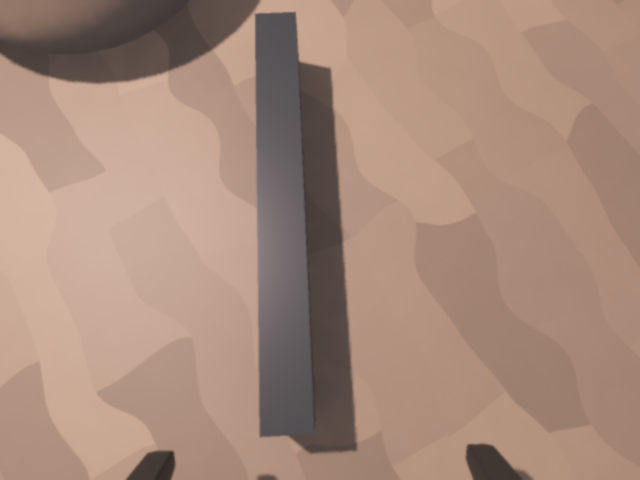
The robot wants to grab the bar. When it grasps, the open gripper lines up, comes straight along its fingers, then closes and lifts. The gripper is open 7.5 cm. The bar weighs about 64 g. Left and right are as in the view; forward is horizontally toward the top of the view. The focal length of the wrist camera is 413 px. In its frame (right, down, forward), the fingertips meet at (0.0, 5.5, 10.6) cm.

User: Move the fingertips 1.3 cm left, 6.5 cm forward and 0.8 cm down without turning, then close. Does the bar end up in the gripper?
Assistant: No

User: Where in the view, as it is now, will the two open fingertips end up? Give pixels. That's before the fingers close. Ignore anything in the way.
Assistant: (163, 226) and (398, 222)

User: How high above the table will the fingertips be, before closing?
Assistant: 3.6 cm

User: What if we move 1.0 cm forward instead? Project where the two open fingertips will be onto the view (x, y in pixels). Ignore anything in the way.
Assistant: (178, 417) and (462, 411)
